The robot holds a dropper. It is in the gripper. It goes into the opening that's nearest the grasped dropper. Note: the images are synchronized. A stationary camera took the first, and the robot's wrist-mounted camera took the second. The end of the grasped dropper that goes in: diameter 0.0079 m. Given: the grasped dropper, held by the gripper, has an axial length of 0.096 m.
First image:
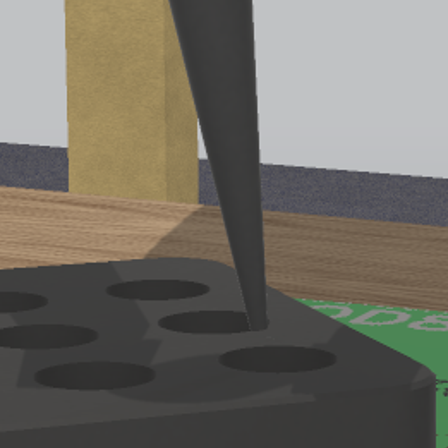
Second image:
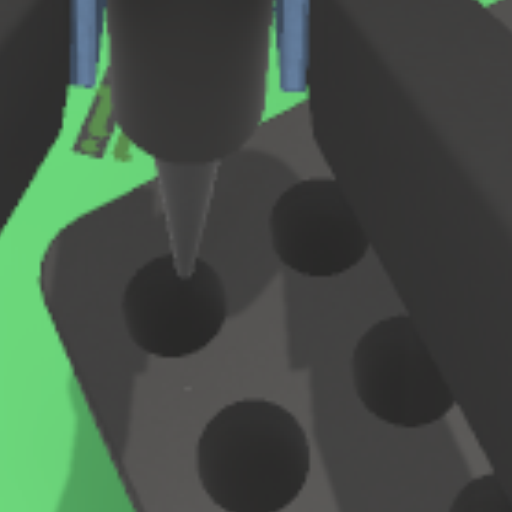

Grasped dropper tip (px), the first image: (259, 329)
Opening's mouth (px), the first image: (277, 359)
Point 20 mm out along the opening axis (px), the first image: (276, 136)
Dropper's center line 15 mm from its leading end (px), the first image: (234, 162)
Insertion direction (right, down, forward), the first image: [0.00, 0.97, 0.23]
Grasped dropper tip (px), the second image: (184, 270)
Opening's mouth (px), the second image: (174, 304)
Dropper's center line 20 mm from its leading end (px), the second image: (186, 173)
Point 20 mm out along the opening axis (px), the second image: (146, 210)
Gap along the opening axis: 3.2 mm
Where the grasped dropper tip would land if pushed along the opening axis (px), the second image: (188, 284)
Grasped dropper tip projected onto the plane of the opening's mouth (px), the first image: (259, 363)
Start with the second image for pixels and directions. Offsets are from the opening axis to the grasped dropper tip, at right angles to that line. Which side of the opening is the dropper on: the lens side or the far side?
the far side
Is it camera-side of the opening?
No.
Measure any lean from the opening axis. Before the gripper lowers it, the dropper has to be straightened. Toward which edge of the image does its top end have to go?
Left
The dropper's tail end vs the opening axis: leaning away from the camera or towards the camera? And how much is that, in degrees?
2 deg towards
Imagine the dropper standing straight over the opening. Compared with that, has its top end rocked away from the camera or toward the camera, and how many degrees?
Toward the camera, 2 degrees.
